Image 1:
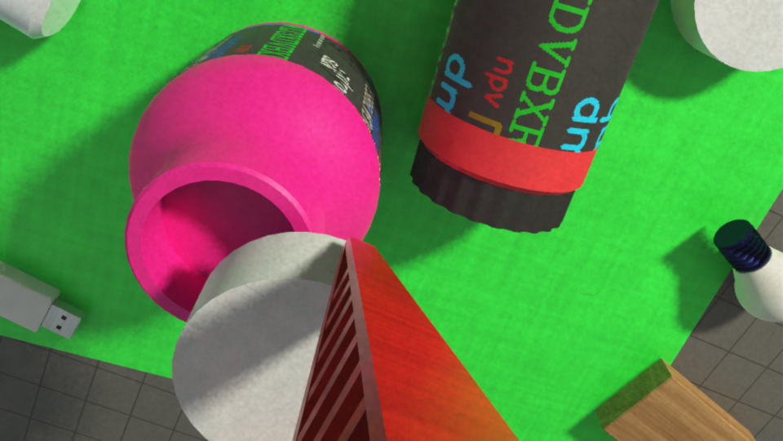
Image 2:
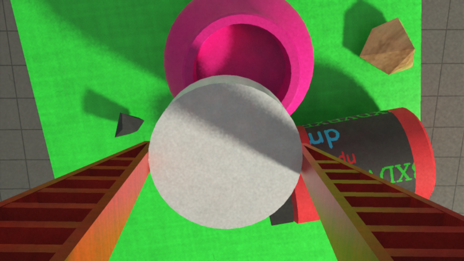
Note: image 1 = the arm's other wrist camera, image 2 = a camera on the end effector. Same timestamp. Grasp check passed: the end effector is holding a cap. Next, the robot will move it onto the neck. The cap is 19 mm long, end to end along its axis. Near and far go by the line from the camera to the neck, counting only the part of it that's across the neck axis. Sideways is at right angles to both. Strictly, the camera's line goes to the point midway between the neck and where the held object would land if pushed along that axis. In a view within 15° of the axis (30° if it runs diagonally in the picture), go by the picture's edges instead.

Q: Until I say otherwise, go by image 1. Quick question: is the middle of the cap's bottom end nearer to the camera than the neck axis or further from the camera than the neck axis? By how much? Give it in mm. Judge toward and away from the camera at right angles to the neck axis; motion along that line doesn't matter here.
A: 7.6 mm further
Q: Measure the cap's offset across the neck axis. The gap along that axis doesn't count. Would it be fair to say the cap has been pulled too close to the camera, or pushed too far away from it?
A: pushed
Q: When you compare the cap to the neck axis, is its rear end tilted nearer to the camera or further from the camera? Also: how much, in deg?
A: 0 deg
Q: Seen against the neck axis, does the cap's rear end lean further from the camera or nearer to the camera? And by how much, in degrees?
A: 0 deg
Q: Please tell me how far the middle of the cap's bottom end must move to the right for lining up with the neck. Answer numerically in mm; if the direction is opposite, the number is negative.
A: -22.0
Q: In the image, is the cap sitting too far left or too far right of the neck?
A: Right
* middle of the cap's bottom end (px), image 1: (305, 326)
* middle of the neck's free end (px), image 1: (221, 254)
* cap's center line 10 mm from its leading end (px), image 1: (299, 355)
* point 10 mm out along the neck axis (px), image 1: (209, 277)
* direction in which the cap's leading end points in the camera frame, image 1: [0.00, -0.43, 0.90]
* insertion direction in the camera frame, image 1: [0.00, -0.43, 0.90]
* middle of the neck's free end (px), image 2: (242, 74)
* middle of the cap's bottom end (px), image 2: (225, 141)
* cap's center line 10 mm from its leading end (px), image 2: (225, 150)
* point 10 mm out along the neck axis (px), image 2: (243, 78)
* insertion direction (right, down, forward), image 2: [-0.01, -0.26, 0.97]
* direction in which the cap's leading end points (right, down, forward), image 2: [-0.01, -0.26, 0.97]
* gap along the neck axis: 6.0 mm
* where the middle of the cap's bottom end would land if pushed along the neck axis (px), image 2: (226, 137)
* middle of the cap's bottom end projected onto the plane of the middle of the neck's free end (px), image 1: (308, 311)
